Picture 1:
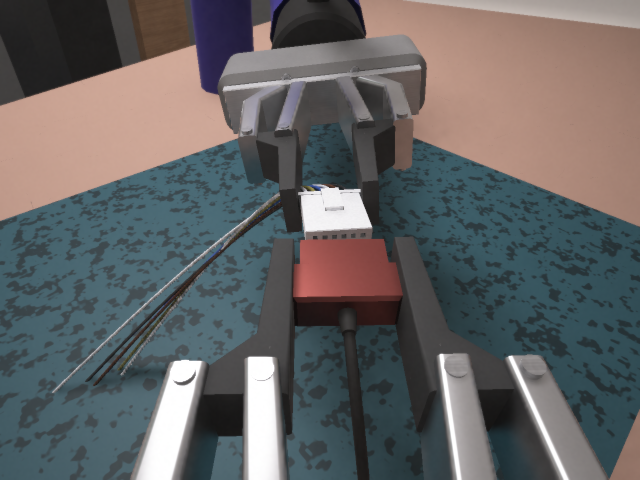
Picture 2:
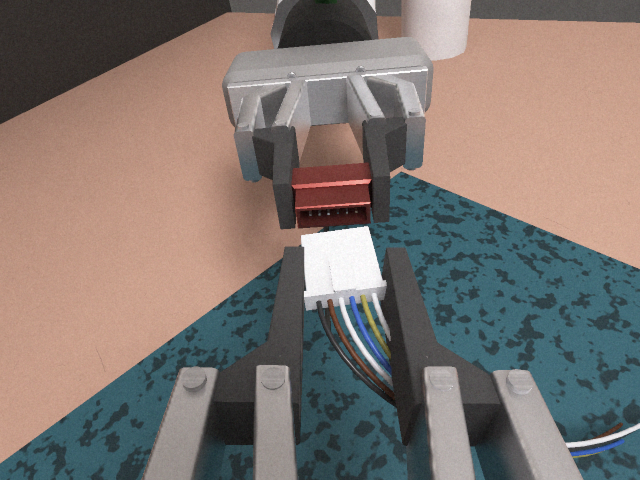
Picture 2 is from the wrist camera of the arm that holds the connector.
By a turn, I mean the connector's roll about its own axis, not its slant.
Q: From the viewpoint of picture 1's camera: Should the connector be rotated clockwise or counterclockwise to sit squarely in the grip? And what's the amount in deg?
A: Counterclockwise, 6°
